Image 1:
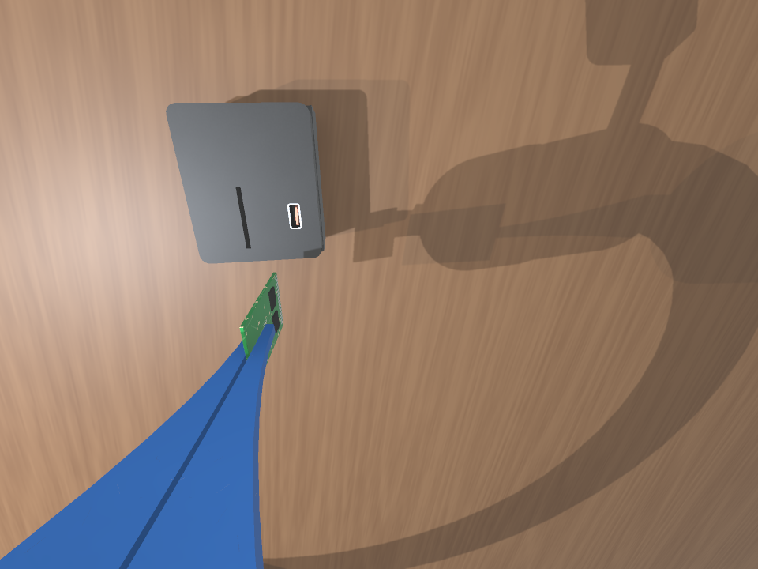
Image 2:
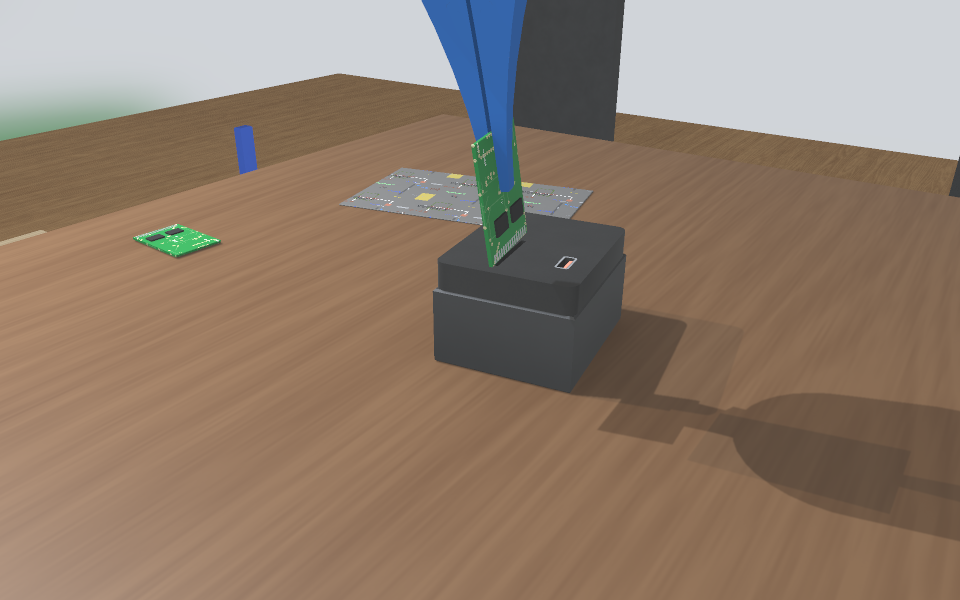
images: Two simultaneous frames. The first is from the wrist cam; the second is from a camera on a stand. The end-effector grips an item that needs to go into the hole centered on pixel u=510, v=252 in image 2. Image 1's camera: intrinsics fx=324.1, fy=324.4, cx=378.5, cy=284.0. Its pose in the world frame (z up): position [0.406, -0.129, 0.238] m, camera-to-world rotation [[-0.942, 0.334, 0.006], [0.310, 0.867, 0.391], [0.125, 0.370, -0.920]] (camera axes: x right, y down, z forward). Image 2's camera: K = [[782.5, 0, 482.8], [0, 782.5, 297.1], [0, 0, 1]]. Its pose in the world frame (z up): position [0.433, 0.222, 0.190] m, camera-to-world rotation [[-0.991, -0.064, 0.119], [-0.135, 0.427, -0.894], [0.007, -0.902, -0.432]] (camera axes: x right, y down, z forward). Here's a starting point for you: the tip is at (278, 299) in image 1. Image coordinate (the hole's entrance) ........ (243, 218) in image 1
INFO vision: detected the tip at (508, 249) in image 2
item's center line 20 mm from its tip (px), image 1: (268, 319)
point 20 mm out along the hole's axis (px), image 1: (232, 226)
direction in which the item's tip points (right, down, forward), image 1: [-0.02, -0.47, 0.88]
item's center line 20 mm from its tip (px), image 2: (502, 203)
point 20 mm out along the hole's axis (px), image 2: (511, 211)
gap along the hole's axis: 19.5 mm
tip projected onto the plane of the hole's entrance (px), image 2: (507, 293)
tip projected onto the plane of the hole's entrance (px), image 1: (284, 285)
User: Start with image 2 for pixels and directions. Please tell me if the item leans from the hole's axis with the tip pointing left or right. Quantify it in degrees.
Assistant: right, 8°
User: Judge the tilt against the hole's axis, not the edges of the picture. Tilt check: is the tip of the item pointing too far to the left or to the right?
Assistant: right
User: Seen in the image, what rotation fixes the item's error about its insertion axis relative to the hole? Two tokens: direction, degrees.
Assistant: anticlockwise 2
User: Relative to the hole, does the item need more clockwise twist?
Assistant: No.
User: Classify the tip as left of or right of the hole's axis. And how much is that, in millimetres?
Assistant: left, 0.5 mm
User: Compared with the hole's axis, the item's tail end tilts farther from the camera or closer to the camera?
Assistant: closer
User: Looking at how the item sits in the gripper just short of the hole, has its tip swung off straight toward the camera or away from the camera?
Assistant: Its tip has swung 3° away from the camera.
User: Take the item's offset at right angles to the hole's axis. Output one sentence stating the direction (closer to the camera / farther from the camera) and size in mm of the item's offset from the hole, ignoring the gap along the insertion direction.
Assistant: The item is 44.0 mm closer to the camera.
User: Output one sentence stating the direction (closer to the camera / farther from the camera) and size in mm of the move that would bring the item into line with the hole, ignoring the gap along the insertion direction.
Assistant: Move it 44.0 mm farther from the camera.
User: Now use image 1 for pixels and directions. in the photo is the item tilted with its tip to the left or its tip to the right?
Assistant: right
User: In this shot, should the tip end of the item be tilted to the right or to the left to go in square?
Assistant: It should be tilted to the left.
